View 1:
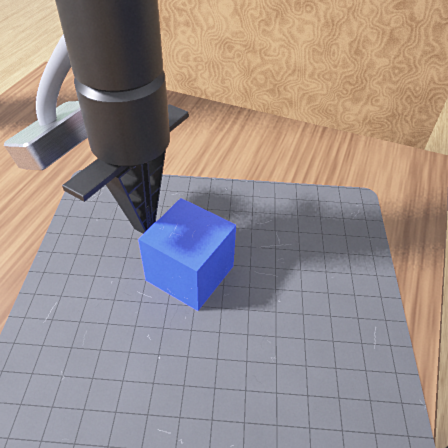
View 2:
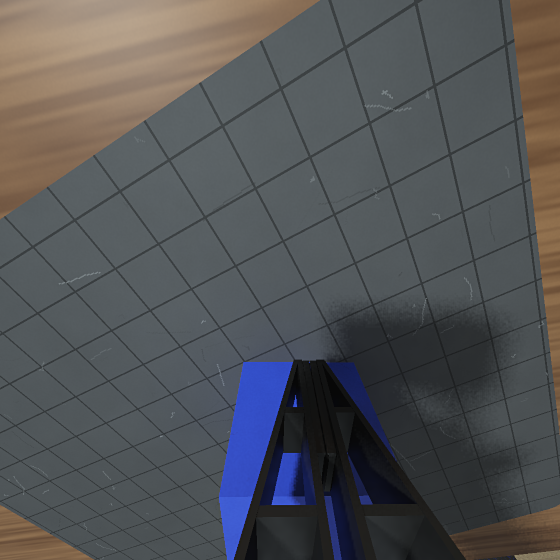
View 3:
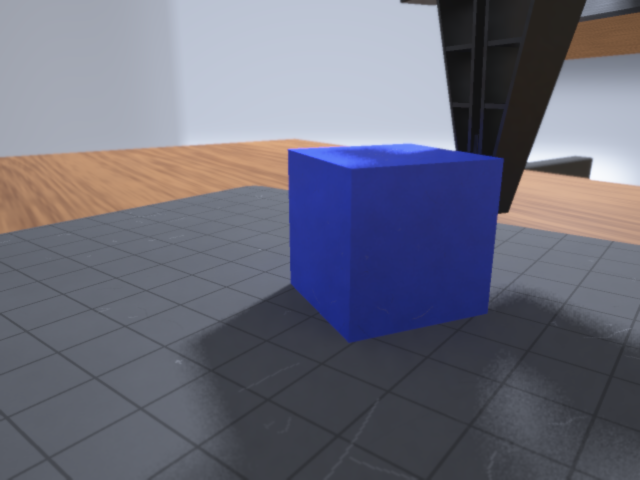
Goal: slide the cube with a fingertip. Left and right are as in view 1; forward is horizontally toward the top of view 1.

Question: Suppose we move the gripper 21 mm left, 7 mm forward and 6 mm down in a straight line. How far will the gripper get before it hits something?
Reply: All the way
